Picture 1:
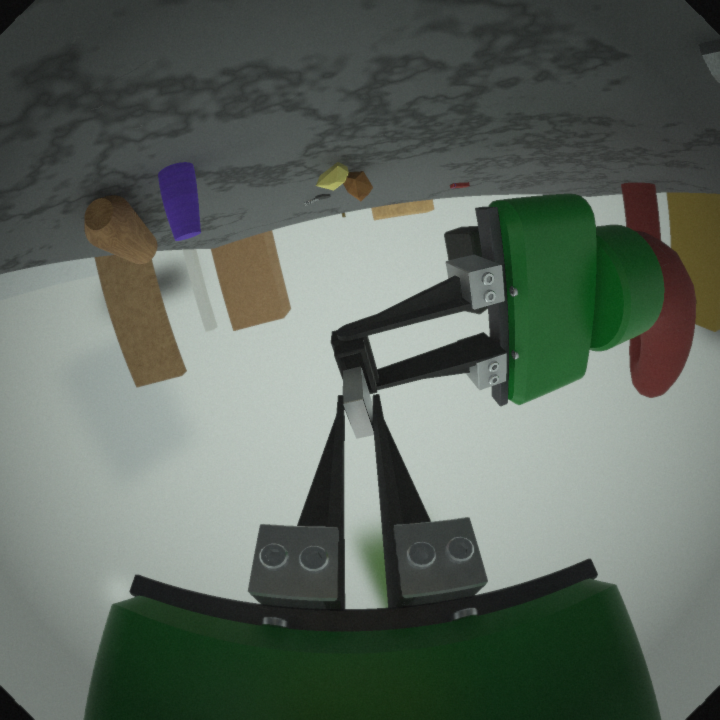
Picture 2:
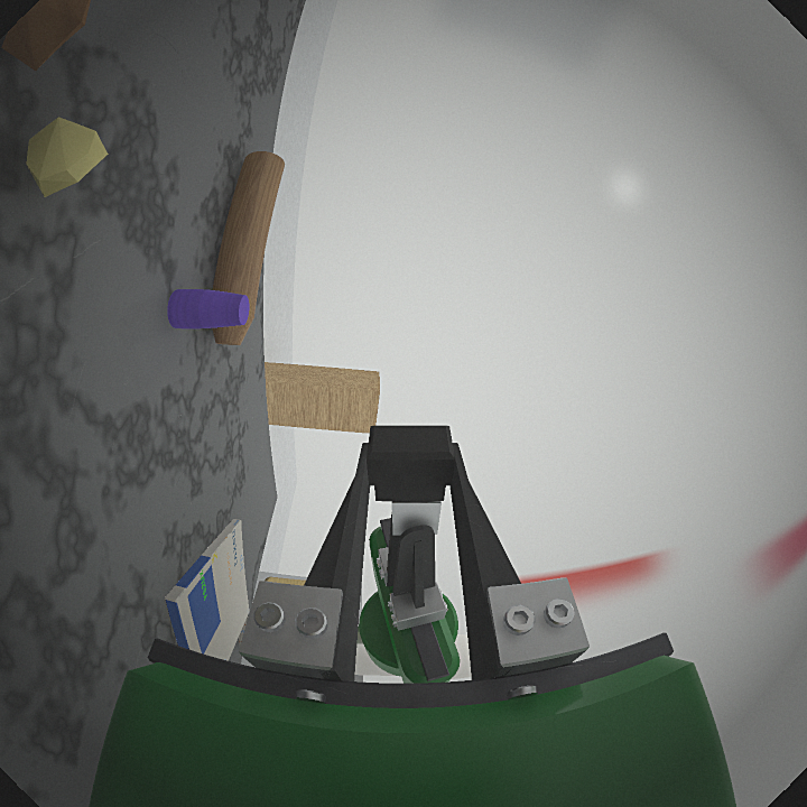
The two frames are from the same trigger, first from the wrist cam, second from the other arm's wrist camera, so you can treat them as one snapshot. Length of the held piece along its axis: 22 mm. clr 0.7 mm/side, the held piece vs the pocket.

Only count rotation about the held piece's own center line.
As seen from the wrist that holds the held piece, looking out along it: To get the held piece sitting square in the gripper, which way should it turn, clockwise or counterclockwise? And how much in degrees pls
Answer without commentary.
clockwise, 15°
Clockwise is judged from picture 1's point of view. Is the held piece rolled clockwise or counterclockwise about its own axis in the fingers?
counterclockwise
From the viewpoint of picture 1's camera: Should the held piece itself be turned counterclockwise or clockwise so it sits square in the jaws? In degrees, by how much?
clockwise, 15°
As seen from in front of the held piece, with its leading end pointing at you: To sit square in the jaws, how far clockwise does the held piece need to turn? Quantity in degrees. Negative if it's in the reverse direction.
-15
